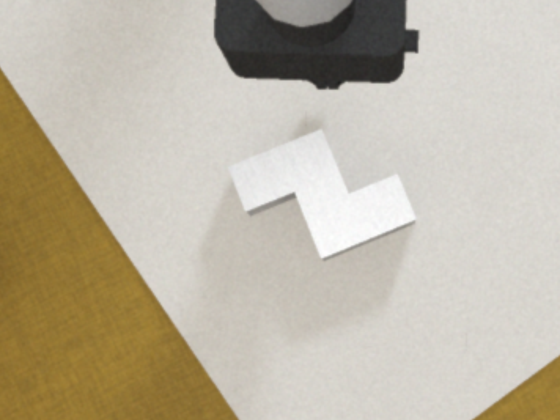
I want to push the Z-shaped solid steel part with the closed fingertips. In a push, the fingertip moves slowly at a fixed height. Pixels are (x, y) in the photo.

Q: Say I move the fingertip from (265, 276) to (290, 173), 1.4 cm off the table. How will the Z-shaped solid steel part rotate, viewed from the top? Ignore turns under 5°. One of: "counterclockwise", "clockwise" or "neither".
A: clockwise
